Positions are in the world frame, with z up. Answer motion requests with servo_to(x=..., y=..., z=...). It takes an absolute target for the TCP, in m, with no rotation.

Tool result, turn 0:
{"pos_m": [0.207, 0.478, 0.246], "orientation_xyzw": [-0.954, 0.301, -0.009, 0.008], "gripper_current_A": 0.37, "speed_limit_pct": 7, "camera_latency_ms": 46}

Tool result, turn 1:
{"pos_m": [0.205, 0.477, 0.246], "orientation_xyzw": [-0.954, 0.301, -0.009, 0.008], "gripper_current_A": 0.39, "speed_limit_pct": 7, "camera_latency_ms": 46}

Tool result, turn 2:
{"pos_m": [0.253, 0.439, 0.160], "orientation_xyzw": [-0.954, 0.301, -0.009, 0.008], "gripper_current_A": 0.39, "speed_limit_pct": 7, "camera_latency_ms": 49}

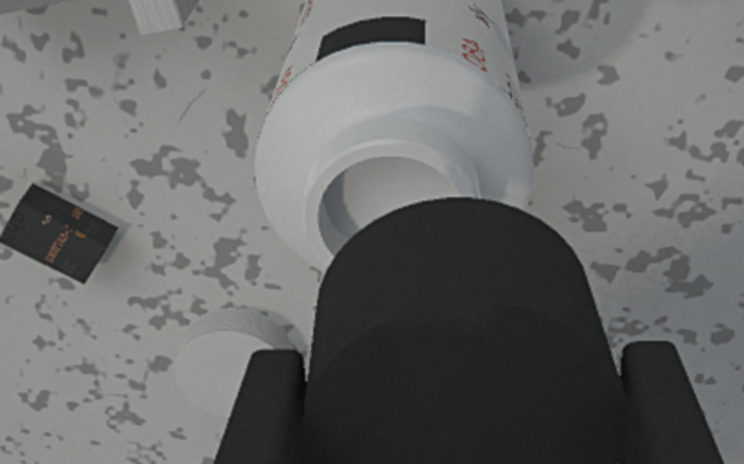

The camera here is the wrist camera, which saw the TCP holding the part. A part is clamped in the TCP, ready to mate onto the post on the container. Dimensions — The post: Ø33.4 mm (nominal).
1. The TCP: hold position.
servo_to(x=0.253, y=0.439, z=0.160)
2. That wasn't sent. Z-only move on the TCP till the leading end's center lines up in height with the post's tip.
servo_to(x=0.253, y=0.439, z=0.120)
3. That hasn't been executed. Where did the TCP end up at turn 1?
[0.205, 0.477, 0.246]
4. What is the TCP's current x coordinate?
0.253
